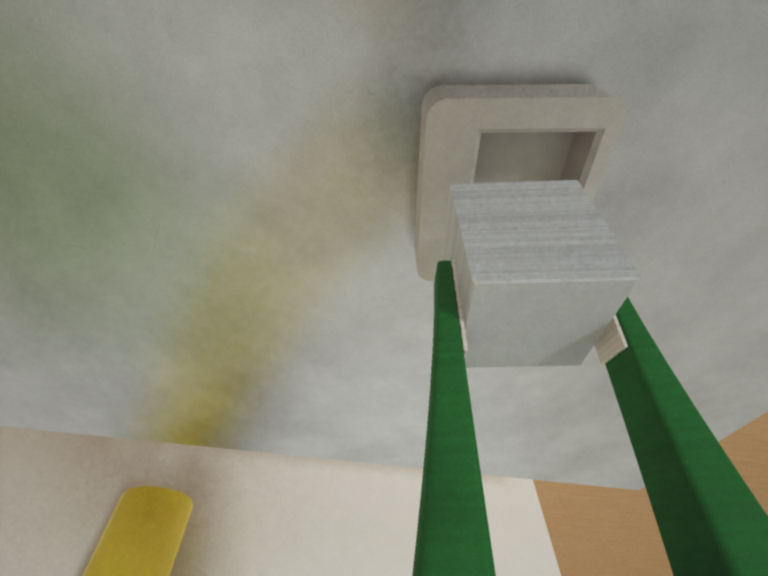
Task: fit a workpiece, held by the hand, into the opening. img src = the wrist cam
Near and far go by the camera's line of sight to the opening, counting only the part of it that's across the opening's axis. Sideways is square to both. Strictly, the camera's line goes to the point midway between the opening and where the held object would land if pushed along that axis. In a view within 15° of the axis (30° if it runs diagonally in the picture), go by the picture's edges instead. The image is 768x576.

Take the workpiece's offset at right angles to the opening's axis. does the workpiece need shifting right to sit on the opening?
yes

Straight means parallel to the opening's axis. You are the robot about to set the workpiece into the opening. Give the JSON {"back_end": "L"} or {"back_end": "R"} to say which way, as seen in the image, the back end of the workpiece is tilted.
{"back_end": "L"}

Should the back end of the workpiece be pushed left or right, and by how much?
Right, 4°

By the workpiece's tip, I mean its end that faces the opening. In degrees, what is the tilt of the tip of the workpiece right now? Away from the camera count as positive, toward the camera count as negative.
-6°

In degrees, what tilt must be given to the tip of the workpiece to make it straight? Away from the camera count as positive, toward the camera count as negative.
+6°

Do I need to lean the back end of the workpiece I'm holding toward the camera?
Yes.
